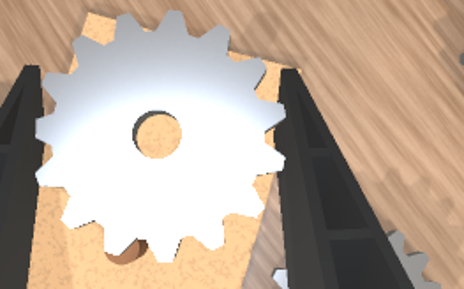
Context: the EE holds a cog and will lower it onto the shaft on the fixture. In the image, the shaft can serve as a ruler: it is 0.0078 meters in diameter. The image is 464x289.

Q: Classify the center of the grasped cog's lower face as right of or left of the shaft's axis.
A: right

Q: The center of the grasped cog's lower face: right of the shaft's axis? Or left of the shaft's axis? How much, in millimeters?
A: 11 mm right

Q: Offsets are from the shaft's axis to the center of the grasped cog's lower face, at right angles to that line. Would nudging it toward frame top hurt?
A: Yes

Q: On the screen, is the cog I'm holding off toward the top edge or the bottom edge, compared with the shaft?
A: top

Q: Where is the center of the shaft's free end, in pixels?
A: [121, 247]

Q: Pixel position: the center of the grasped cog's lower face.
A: [160, 138]

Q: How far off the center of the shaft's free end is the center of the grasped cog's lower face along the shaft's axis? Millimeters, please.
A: Unclear when looking along the axis: probably 34 to 55 mm. A look from the side would settle it.

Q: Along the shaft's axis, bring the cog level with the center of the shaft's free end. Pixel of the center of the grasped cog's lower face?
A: [169, 153]
